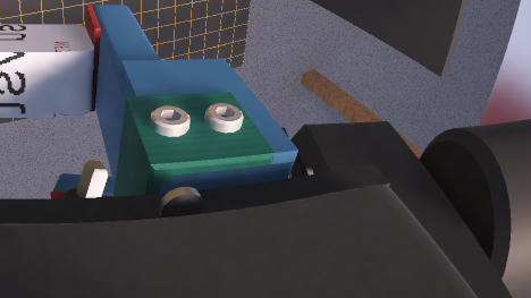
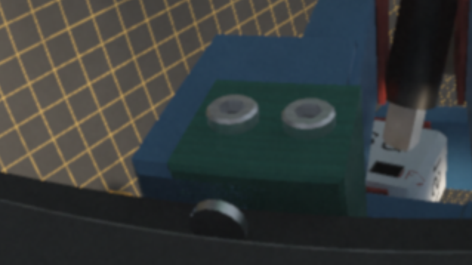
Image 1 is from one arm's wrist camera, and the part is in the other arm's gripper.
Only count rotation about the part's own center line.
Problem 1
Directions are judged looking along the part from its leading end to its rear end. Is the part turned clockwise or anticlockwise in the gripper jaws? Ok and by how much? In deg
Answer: Anticlockwise, 27 degrees

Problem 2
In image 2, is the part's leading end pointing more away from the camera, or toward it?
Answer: Away
